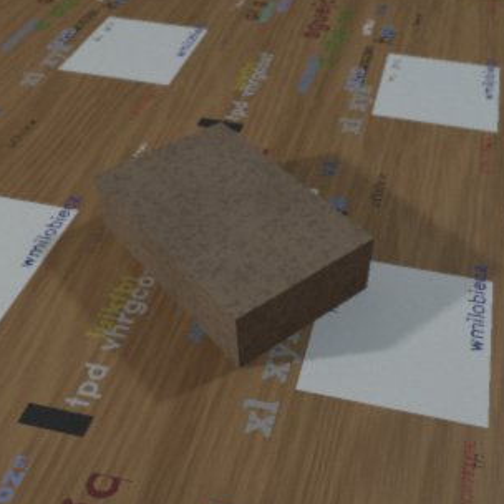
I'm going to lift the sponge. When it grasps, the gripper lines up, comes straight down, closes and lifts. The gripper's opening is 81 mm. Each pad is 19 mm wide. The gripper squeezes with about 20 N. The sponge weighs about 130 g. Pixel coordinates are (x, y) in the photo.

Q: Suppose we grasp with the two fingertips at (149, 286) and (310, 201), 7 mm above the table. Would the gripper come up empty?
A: No.
